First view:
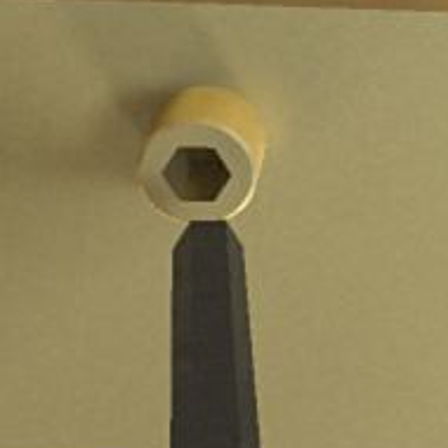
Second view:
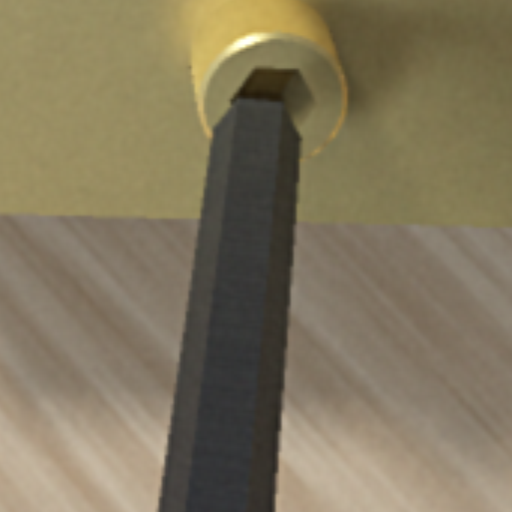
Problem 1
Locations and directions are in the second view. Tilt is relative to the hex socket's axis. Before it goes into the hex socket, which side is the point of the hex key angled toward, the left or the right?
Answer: It's angled toward the right.
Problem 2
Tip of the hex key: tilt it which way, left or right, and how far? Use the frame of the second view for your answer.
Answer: 10° to the left
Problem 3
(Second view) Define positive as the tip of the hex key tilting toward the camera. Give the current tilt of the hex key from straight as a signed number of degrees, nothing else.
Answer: 2
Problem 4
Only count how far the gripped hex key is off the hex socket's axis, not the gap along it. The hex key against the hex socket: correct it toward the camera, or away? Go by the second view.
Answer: away
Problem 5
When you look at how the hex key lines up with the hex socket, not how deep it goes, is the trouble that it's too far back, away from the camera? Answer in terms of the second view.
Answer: No
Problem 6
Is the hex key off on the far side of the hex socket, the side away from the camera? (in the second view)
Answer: No
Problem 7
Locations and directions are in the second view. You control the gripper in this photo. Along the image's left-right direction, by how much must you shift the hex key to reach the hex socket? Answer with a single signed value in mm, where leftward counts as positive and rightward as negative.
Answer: -2 mm
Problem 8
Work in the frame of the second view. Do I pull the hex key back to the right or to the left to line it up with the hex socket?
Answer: right
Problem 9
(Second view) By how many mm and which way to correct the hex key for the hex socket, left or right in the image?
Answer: 2 mm right
